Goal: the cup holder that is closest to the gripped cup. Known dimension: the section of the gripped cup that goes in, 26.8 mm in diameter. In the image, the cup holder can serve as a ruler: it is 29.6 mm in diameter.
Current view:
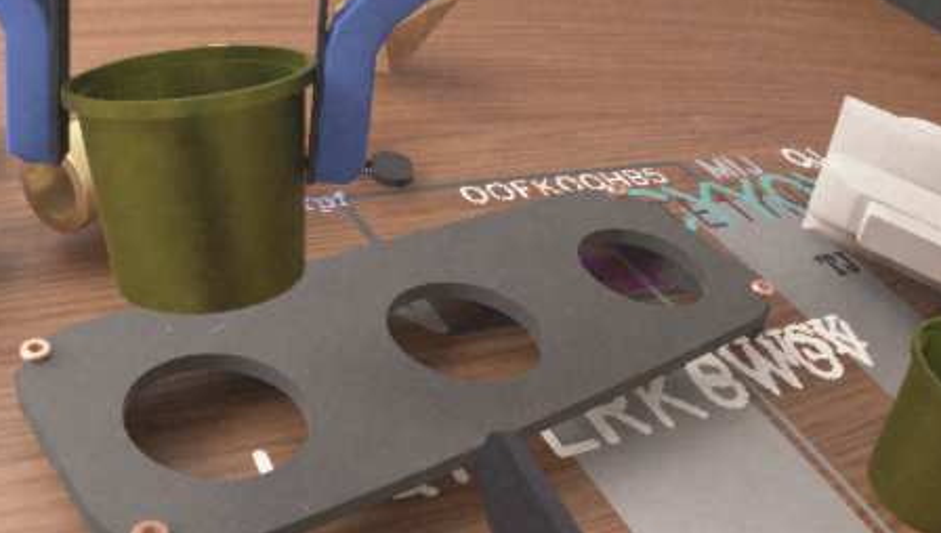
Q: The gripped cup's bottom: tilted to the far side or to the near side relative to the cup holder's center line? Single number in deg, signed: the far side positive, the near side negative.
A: -10

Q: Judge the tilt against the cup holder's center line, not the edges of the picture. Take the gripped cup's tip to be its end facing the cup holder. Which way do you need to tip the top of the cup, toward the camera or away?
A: toward

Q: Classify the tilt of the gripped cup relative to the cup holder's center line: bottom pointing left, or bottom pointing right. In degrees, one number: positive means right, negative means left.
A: 8

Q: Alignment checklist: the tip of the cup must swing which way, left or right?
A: left

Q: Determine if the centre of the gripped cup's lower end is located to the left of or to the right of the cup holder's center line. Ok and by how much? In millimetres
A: Left, 2.1 mm

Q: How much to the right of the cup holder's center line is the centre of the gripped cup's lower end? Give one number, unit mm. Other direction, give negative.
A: -2.1

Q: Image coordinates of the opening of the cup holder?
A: [216, 411]

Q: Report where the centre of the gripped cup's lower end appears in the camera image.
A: [210, 272]

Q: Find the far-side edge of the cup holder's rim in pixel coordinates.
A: [219, 353]

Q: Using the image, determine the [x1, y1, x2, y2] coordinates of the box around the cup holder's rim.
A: [121, 353, 311, 479]

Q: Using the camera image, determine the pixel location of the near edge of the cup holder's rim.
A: [213, 479]

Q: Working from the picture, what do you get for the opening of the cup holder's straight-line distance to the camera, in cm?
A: 15.5 cm

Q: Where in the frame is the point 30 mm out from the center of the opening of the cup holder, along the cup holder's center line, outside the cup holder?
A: [226, 248]

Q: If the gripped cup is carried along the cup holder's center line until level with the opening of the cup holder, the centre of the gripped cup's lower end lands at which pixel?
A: [203, 407]

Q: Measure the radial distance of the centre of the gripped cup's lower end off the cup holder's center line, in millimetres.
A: 2.3 mm
